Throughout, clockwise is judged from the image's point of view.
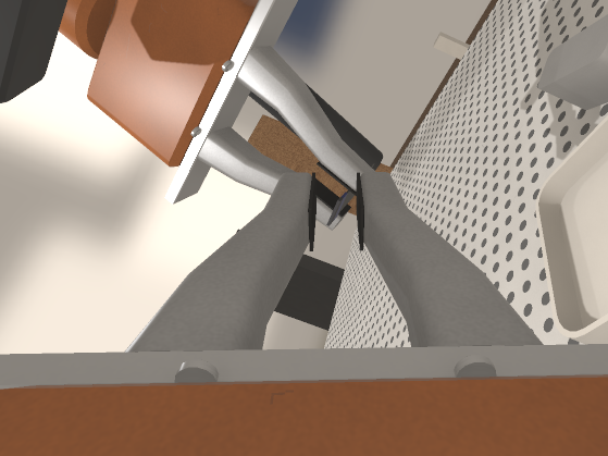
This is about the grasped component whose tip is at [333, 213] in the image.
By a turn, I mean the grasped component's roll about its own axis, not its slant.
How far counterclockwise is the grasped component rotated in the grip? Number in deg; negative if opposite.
11
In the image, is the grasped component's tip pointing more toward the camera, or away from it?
Toward
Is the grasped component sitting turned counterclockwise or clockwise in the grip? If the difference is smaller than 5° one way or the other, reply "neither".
Counterclockwise
